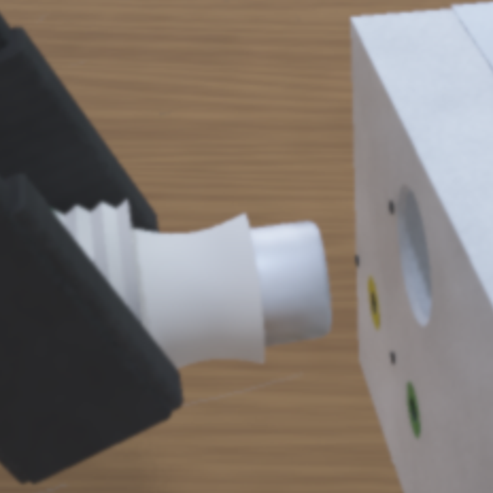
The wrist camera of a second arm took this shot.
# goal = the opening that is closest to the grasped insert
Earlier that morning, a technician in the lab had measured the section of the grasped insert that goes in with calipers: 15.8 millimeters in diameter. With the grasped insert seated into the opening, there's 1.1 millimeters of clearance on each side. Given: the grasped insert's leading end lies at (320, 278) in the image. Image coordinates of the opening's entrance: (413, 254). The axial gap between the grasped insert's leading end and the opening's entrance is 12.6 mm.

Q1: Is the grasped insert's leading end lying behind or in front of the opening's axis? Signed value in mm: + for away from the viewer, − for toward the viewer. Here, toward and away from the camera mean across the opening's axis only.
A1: 1.9
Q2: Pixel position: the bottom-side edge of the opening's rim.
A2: (422, 319)
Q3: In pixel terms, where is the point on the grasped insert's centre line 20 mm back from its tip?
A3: (165, 301)
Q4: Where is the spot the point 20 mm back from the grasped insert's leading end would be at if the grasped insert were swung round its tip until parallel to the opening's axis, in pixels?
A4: (165, 301)
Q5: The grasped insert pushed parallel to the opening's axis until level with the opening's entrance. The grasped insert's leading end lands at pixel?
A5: (412, 264)
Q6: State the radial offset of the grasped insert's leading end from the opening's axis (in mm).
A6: 2.3 mm
